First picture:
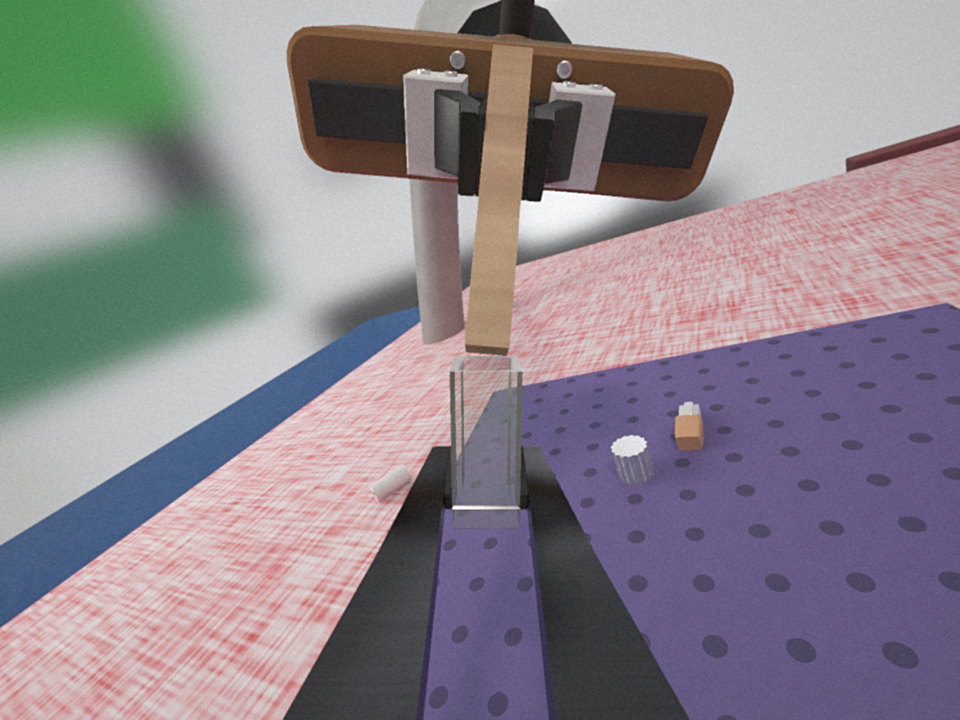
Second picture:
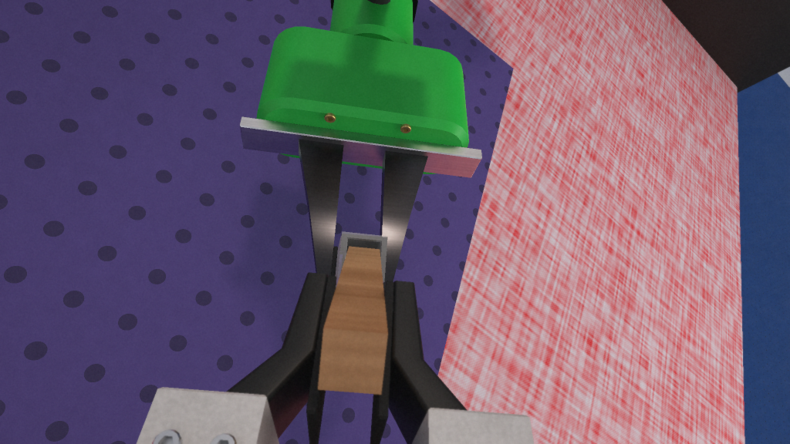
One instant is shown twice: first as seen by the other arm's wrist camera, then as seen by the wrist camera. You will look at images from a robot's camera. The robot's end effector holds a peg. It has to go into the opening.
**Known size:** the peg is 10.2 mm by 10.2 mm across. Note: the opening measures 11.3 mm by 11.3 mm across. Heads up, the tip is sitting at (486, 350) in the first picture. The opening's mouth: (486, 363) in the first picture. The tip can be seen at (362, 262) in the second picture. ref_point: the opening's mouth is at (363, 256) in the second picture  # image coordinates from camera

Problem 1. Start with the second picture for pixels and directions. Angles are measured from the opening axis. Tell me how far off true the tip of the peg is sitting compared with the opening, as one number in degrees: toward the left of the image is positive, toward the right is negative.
-6°

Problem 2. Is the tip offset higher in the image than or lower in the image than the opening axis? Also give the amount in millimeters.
lower, 2.7 mm

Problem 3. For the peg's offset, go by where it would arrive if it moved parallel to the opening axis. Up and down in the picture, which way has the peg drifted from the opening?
Down

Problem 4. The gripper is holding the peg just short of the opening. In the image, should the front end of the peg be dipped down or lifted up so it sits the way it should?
down

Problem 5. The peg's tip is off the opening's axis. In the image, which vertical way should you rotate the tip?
Down
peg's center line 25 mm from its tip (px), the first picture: (495, 251)
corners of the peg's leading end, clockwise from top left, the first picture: (464, 344), (509, 348), (506, 356), (465, 352)
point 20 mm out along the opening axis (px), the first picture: (486, 276)
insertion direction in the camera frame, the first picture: [0.00, 0.97, 0.24]
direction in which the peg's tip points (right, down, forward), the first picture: [-0.08, 0.98, -0.16]
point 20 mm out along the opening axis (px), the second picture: (370, 243)
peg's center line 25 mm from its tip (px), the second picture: (361, 281)
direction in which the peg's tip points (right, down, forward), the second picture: [-0.05, -0.11, 0.99]
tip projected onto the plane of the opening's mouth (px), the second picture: (362, 264)
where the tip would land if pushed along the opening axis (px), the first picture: (486, 360)

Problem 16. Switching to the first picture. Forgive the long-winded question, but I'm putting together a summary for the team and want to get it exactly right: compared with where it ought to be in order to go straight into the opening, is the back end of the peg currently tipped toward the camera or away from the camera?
Away
